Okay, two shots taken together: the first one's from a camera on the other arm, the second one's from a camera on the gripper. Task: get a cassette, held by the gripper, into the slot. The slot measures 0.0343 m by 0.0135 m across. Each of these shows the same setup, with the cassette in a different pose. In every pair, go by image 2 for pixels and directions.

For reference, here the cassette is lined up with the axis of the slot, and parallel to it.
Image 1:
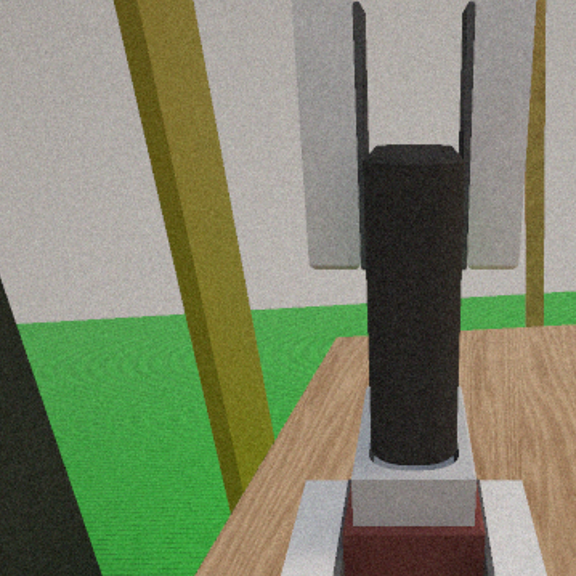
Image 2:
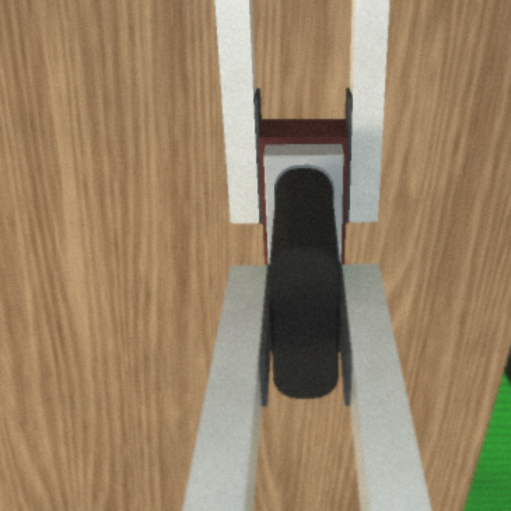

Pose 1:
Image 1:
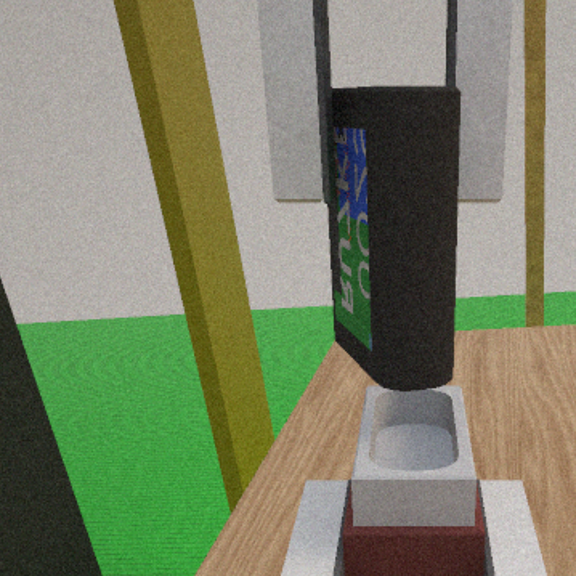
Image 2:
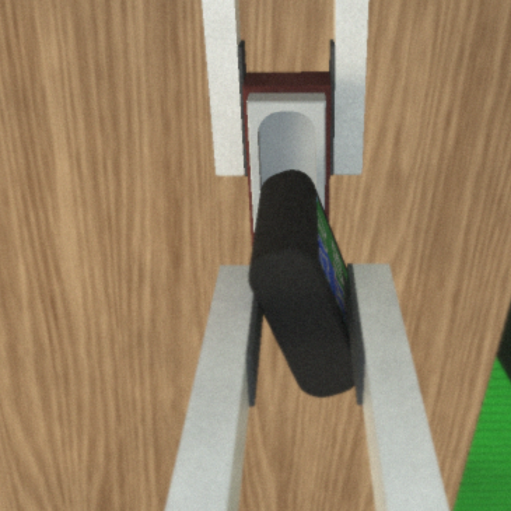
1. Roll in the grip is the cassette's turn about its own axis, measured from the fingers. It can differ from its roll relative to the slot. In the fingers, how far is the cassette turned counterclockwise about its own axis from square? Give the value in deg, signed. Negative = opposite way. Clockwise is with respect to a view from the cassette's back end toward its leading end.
20.2
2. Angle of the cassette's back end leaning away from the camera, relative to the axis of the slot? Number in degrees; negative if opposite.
0.0
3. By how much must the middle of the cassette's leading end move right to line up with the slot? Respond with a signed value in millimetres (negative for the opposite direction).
-4
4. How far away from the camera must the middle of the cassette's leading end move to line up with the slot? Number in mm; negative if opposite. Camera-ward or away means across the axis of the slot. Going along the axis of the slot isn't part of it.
-10
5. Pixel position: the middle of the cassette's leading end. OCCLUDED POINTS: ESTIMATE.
(305, 235)
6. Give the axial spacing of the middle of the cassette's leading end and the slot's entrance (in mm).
8 mm

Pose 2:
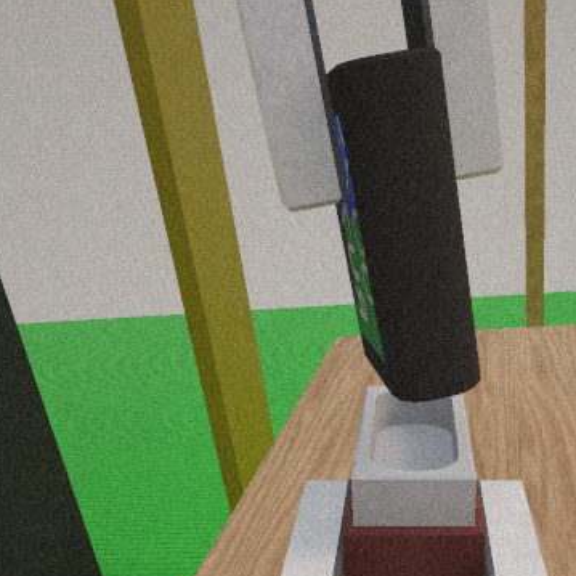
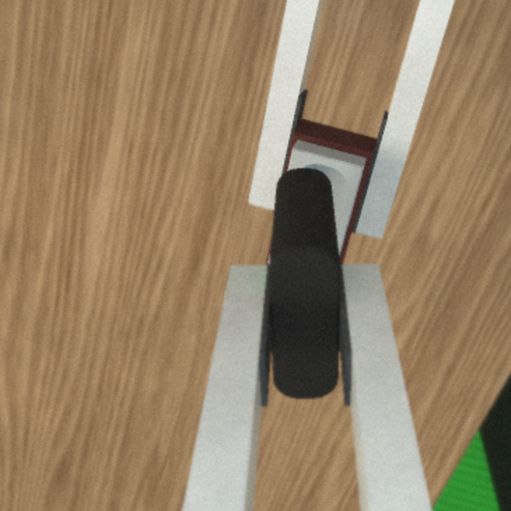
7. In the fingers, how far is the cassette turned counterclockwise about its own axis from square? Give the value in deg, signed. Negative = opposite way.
0.0
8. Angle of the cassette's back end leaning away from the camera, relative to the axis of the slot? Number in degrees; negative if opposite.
0.3
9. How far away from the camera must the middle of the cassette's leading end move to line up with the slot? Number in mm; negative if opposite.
3
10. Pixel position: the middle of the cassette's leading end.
(304, 235)
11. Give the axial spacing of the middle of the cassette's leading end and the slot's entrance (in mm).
11 mm

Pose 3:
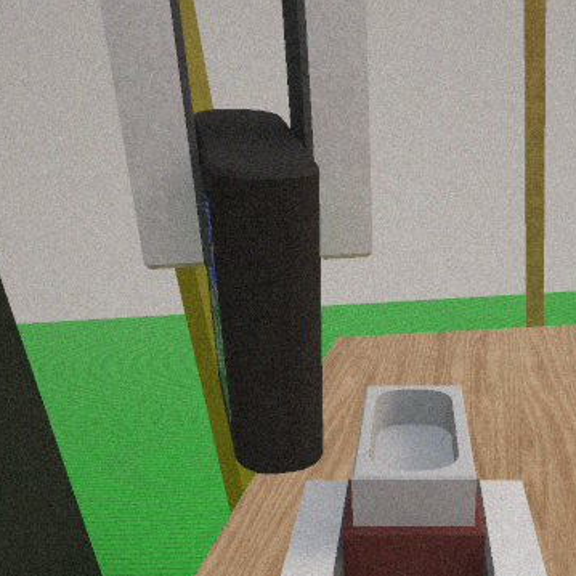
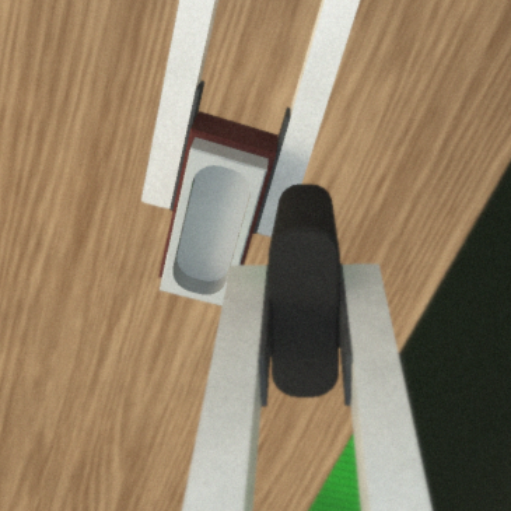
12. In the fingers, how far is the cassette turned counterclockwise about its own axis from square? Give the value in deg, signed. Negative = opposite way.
-0.1
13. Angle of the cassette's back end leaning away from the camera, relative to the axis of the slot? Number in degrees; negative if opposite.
-10.0
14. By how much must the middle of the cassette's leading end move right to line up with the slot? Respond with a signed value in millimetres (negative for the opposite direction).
-23
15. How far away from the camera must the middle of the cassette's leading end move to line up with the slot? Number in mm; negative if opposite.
0
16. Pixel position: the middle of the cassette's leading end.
(305, 253)
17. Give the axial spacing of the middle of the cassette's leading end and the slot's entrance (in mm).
3 mm

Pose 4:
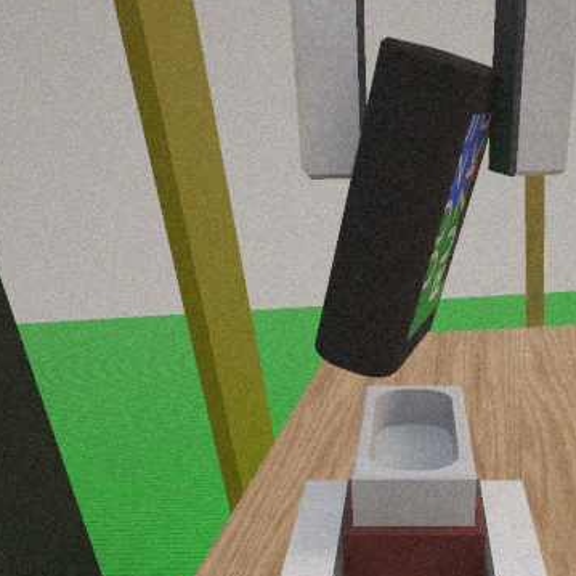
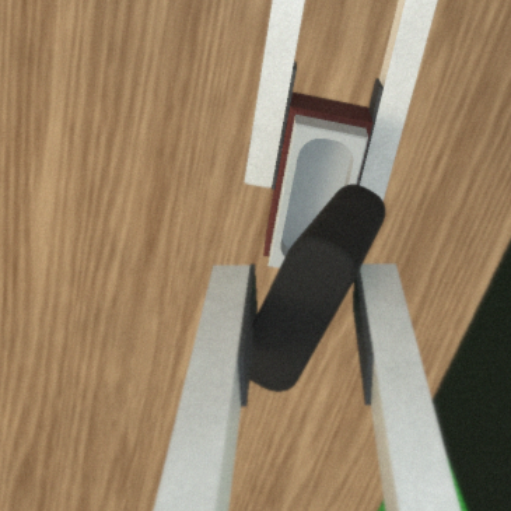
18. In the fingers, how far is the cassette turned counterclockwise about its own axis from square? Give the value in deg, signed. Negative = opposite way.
-25.9
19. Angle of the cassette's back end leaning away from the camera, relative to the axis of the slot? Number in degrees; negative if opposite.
-8.8
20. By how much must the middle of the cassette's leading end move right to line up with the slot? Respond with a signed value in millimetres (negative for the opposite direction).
-4
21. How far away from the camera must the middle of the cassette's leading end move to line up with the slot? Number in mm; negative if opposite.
-6
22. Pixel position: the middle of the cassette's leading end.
(336, 249)
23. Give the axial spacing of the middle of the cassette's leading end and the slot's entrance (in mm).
13 mm
